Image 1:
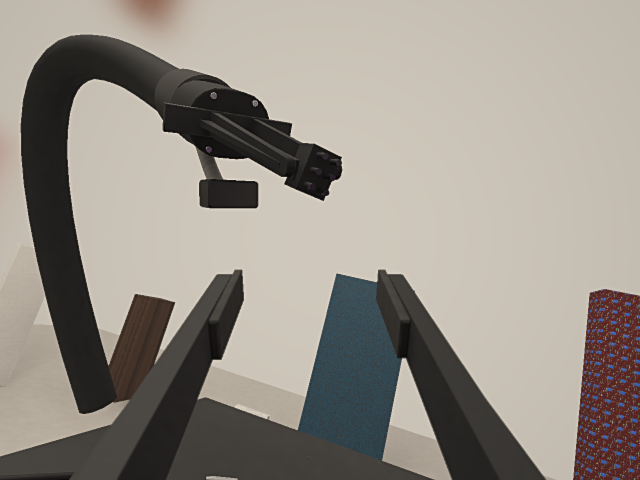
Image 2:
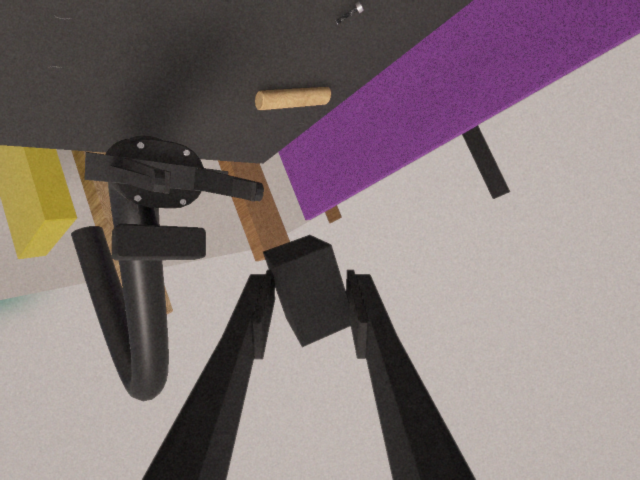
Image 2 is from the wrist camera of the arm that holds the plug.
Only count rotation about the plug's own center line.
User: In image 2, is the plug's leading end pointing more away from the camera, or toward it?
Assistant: Away

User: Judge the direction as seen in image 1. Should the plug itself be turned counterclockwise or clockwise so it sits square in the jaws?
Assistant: Counterclockwise
